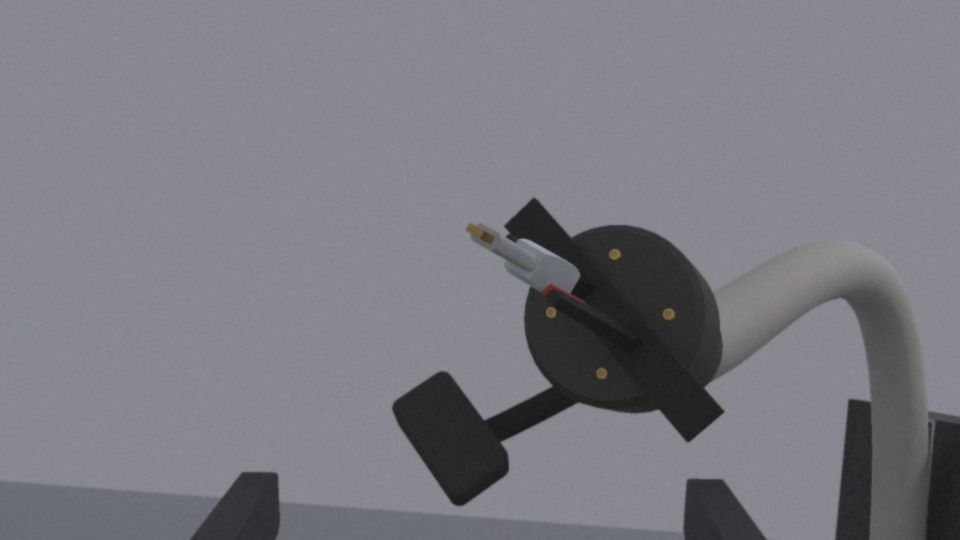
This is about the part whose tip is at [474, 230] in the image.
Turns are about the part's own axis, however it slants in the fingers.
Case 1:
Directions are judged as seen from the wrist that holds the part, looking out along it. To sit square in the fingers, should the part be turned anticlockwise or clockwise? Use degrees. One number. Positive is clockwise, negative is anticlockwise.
-18
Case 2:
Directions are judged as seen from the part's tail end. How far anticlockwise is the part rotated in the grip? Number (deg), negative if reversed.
-18
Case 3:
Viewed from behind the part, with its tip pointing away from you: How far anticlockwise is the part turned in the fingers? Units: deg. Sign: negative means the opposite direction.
-18
